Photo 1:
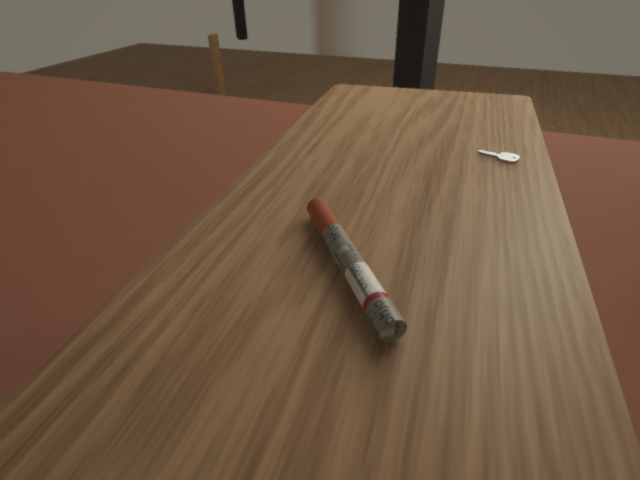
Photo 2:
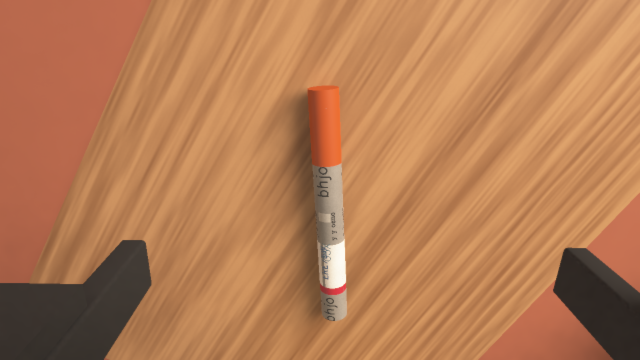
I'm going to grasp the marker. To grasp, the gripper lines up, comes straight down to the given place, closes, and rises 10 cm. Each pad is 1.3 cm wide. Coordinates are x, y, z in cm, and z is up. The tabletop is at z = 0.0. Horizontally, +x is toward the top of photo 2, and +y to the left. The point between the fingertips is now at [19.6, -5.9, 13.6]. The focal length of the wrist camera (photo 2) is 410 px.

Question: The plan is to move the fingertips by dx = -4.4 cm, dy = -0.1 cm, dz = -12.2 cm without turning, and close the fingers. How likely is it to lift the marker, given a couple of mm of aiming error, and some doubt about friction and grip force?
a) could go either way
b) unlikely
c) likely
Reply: b
